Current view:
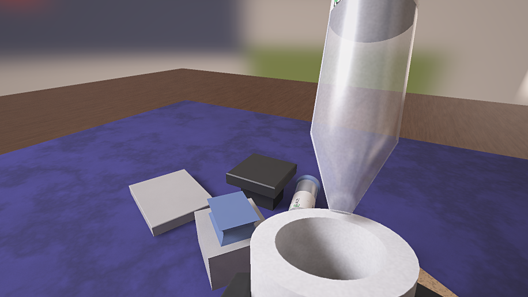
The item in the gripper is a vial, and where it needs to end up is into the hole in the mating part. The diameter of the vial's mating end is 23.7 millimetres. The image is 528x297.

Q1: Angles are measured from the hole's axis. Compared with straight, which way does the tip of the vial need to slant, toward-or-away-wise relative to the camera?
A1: Away from the camera
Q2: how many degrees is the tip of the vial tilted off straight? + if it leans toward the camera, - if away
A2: +19°
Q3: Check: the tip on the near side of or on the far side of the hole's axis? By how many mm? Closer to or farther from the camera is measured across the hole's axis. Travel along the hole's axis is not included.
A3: Far side, 11.0 mm
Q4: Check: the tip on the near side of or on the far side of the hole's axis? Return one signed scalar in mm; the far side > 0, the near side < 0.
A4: 11.0
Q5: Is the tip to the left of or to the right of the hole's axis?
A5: Right
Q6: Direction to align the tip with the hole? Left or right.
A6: Left
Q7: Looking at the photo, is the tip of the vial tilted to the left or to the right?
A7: To the left.
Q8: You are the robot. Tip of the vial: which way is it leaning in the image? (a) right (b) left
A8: b
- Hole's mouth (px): [328, 242]
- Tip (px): [340, 212]
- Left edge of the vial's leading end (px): [329, 210]
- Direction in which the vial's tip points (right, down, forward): [-0.17, 0.99, -0.03]
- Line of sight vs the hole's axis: 58°
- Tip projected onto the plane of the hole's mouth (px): [339, 223]
